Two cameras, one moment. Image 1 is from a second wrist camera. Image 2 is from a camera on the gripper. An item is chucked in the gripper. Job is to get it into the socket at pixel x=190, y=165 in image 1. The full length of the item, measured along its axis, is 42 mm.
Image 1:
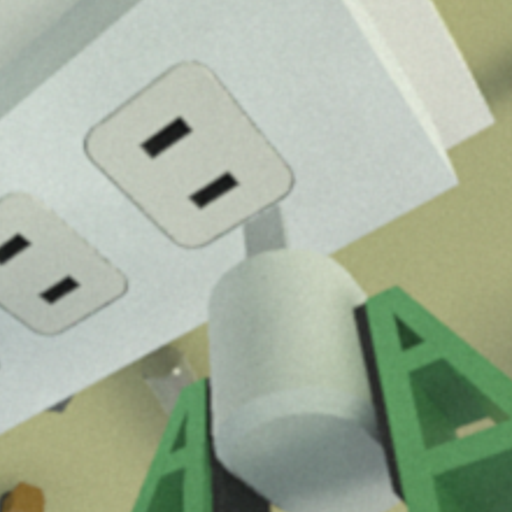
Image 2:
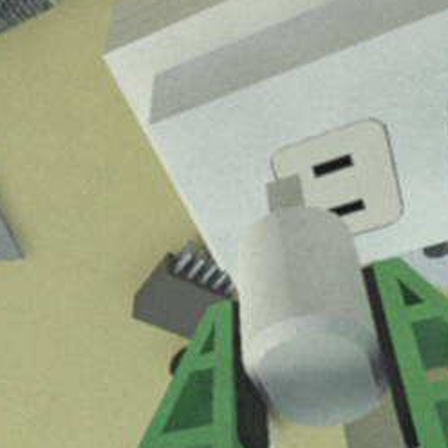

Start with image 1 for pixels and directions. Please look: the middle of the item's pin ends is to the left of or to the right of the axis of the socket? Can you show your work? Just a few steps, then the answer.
Leading end at (285, 242), socket at (190, 165)
Gap along the axis ≈ 14.8 mm
Pushed straight in, it lands at (276, 184)
Its miss has a component of 84.2 px to the right
Scale that way ≈ 6.23 px/mm
Offset = 84.2 / 6.23 = 13.5 mm
=> right

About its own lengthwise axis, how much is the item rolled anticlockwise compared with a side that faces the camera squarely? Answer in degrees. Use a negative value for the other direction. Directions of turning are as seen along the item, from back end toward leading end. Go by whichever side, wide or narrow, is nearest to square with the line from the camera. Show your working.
Across its leading end, its midline runs from (268, 252) to (304, 232)
Square to the camera, that would run from (265, 246) to (307, 238)
So it's rolled about 24° anticlockwise
=> 24

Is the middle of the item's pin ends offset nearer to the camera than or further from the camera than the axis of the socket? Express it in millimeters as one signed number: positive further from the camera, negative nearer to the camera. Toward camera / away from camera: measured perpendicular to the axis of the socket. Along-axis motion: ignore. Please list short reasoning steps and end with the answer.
Image 1: leading end at (285, 242), socket at (190, 165)
Image 2: leading end at (292, 205), socket at (339, 188)
Let g be the gap along the axis, d the offset away from image 1's camera, and s the offset to the right in image 1
s ≈ 13.5 mm
In image 1 it looks 12.1 mm out along the axis: 0.56 g + 0.82 d - 0.08 s = 12.1
In image 2 it looks 0.6 mm out along the axis: 0.64 g - 0.68 d - 0.36 s = 0.6
Solving: g = 14.8 mm, d = 5.9 mm
=> 5.9
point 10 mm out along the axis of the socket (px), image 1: (191, 203)
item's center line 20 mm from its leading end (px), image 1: (300, 338)
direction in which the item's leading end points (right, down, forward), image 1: [0.02, -0.75, 0.66]
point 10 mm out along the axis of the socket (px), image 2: (346, 218)
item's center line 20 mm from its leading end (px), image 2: (303, 280)
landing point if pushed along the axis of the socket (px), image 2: (285, 159)
